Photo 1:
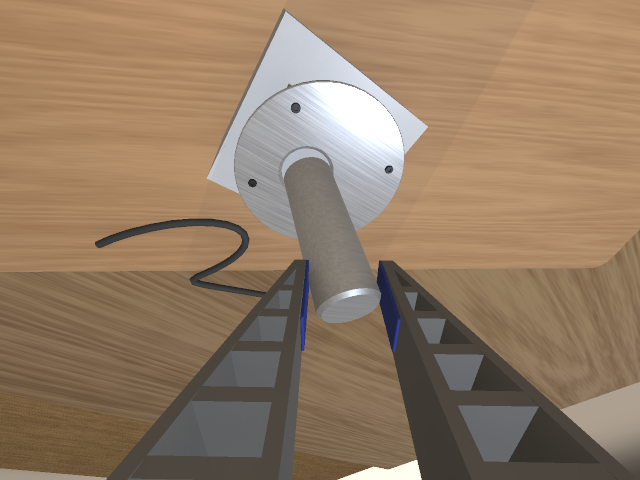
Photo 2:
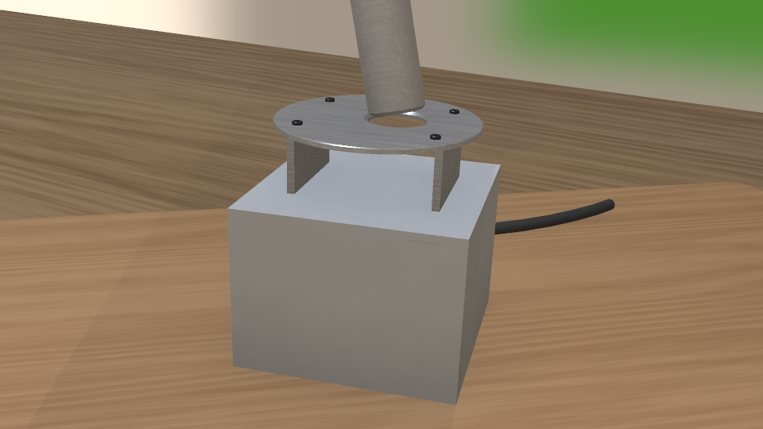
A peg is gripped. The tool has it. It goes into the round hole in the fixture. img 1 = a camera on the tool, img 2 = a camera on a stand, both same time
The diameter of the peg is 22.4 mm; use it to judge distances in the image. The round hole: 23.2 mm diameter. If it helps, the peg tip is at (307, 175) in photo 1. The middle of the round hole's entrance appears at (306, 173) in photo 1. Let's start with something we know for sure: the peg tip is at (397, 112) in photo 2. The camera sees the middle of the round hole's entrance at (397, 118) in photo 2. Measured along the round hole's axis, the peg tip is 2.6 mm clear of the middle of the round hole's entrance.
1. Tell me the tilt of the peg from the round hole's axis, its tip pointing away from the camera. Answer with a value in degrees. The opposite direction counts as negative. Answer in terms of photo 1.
-13
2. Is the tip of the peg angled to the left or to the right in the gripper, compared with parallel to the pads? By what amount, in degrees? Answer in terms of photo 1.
Left, 14°
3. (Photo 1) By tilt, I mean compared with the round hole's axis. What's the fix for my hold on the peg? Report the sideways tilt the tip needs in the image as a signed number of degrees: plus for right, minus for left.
6°
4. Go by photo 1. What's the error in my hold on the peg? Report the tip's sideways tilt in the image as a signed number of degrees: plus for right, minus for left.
-6°
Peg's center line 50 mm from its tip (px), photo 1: (335, 263)
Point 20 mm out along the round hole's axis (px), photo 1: (309, 194)
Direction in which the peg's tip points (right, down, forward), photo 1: [-0.23, -0.77, 0.60]
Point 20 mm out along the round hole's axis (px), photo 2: (399, 67)
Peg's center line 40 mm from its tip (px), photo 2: (381, 6)
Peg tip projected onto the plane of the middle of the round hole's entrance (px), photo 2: (397, 118)
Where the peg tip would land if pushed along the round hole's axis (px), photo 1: (306, 173)
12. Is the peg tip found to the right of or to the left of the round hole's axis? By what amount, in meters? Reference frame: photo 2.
0.000 m
